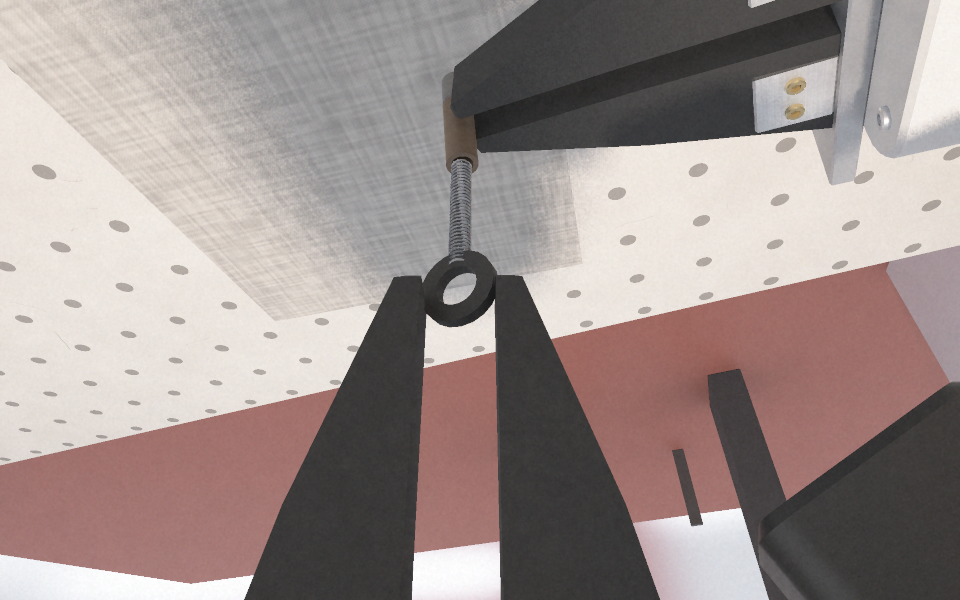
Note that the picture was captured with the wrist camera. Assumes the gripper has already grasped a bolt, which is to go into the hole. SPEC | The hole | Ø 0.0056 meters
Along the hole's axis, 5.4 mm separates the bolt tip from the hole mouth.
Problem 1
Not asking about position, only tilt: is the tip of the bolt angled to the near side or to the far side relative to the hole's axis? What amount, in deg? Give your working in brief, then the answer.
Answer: Tip at (461, 166)
30 mm back along its center line: (459, 270)
If it were straight, that would be at (469, 269)
The difference has a component of 0.3 px to the near side
At about 2.77 px/mm, that's 0.3 / 2.77 = 0.1 mm
Its tail end leans asin(0.1 / 30) = 0° that way
=> 0 degrees
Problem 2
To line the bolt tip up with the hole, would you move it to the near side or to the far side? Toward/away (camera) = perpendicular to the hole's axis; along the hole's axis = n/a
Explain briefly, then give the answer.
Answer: Tip at (461, 166), hole at (462, 164)
Gap along the axis ≈ 5.4 mm
Pushed straight in, it lands at (460, 149)
Its miss has a component of 14.9 px to the near side
Scale that way ≈ 3.04 px/mm
Offset = 14.9 / 3.04 = 4.9 mm
=> Far side
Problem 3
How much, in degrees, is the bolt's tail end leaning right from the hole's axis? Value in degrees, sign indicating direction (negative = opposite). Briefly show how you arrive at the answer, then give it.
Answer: Tip at (461, 166)
30 mm back along its center line: (459, 270)
If it were straight, that would be at (469, 269)
The difference has a component of 9.9 px left
At about 4.81 px/mm, that's 9.9 / 4.81 = 2.1 mm
Its tail end leans asin(2.1 / 30) = 4° that way, so its tip points right
=> -4
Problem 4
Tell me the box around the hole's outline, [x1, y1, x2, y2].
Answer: [451, 156, 473, 172]
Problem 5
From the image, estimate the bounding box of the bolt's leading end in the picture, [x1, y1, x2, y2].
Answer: [451, 158, 471, 173]
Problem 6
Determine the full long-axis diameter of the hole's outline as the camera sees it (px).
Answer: 22 px
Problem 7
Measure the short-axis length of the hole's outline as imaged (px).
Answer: 16 px
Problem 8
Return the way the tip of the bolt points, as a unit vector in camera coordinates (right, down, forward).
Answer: [0.00, -0.85, 0.53]
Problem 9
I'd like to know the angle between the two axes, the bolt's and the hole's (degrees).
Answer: 4 degrees
